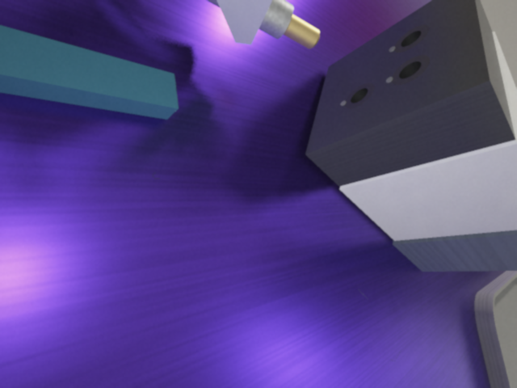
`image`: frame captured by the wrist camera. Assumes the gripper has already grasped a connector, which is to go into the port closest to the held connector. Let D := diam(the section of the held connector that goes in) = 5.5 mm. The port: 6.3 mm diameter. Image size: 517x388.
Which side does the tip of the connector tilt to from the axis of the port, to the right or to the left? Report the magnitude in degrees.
Right, 18°
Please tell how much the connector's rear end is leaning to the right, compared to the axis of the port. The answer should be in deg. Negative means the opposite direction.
-18
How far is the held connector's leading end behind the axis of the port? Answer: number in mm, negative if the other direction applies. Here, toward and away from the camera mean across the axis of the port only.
-0.3
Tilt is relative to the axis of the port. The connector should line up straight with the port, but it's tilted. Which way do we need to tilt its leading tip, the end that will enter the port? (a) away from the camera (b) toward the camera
b
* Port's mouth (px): (359, 95)
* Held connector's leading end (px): (315, 40)
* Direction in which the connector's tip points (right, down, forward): [0.88, 0.23, 0.42]
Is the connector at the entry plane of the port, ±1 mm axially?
No
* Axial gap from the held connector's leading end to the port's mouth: 23.8 mm
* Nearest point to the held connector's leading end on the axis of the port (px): (315, 39)
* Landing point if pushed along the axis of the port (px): (358, 96)
